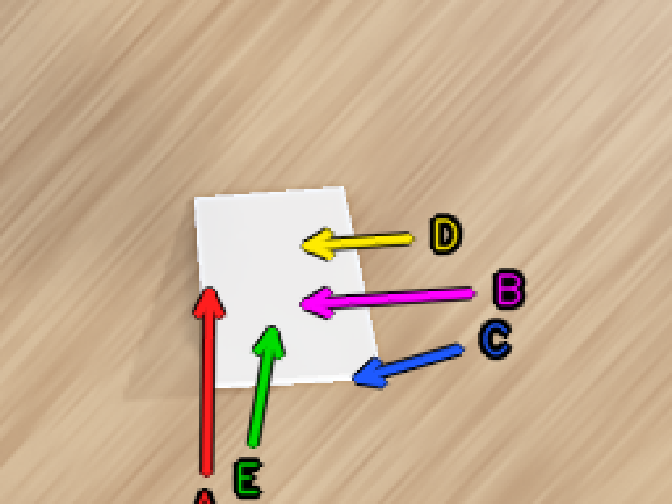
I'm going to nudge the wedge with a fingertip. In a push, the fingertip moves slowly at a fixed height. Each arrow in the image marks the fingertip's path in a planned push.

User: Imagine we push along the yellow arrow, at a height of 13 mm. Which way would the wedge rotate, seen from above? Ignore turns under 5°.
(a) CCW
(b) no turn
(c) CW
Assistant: a
